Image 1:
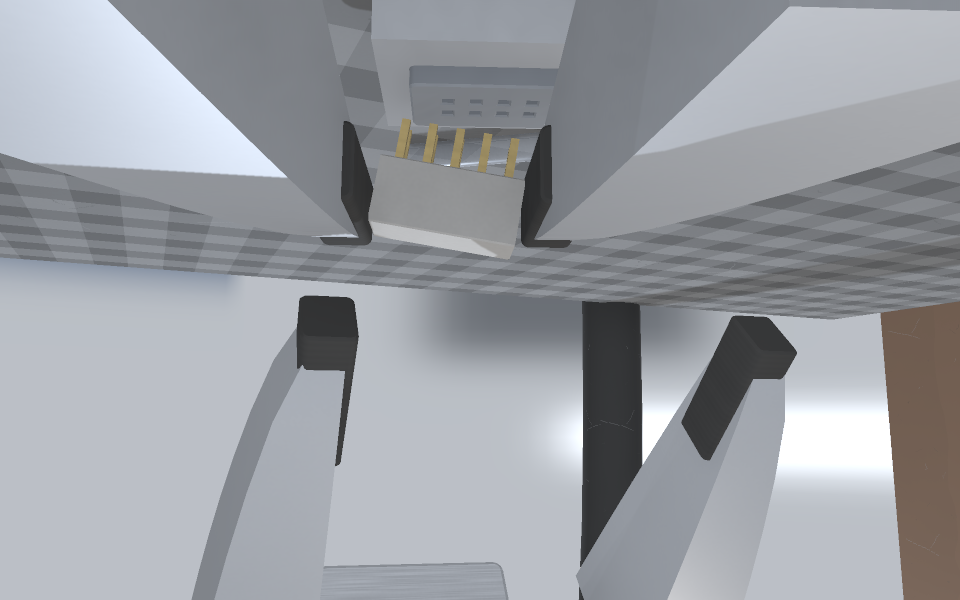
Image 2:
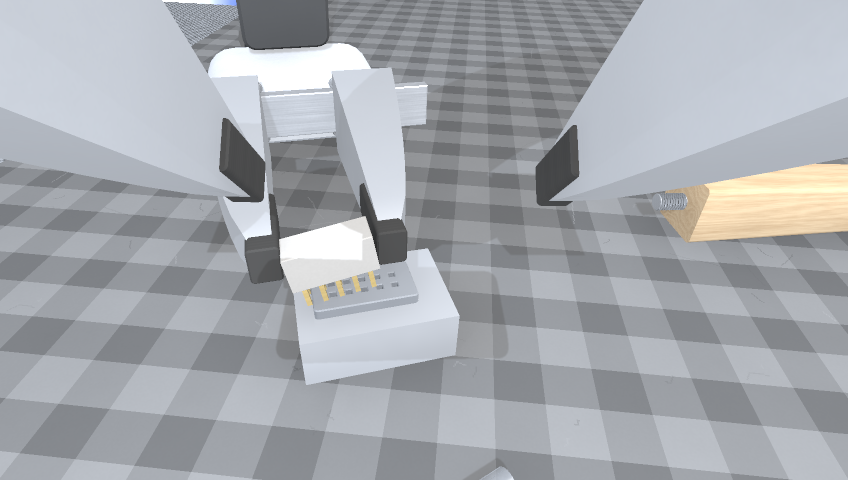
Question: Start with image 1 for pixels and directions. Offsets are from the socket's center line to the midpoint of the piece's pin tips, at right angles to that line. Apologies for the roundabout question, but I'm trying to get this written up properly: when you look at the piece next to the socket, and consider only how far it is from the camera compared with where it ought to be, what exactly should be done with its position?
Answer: Move it closer to the camera
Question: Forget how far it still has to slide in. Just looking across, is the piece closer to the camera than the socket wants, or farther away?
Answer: farther away
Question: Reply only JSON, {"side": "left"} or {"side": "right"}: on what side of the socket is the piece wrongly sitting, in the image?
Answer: {"side": "left"}
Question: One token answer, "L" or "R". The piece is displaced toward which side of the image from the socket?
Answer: L
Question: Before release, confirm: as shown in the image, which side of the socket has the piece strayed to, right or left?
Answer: Left
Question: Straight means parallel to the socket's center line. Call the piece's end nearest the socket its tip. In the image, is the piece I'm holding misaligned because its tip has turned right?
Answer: Yes
